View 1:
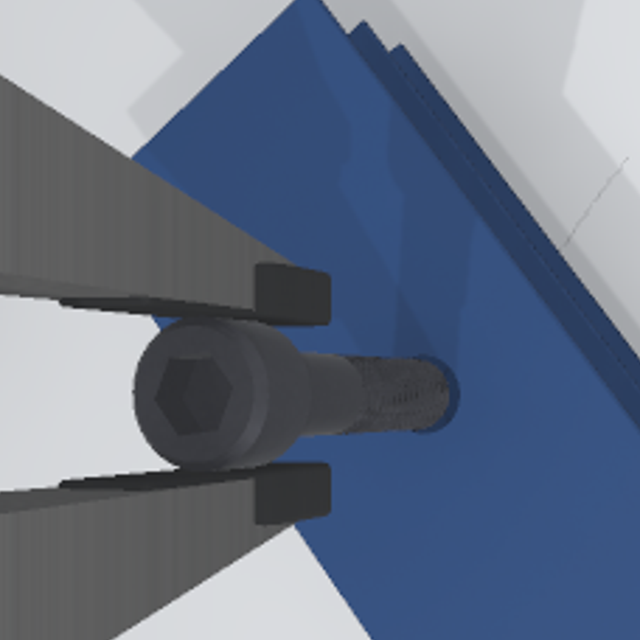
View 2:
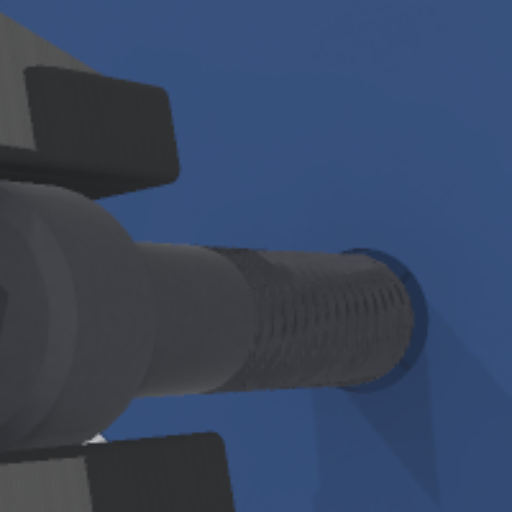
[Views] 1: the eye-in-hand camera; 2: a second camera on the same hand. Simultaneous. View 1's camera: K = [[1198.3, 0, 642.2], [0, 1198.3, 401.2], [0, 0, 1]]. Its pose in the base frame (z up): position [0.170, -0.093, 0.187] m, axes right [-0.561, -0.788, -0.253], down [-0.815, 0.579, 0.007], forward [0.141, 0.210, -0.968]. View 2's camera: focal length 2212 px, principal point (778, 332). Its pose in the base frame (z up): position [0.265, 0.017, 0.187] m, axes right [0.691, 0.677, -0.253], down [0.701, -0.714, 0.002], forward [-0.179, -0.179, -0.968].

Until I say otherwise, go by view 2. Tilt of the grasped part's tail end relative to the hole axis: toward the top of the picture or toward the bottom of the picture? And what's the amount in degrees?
0 degrees
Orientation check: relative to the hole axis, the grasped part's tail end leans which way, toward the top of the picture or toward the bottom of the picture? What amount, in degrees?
0 degrees
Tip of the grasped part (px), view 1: (418, 394)
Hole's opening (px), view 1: (423, 394)
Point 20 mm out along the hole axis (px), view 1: (354, 394)
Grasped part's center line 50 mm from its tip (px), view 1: (199, 394)
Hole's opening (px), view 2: (361, 320)
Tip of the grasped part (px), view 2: (356, 320)
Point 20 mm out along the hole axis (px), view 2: (232, 319)
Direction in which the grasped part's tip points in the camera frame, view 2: [0.25, 0.00, 0.97]
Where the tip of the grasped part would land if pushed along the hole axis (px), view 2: (363, 320)
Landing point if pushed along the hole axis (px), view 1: (422, 394)
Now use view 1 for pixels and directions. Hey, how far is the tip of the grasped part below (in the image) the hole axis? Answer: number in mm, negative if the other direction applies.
0.0
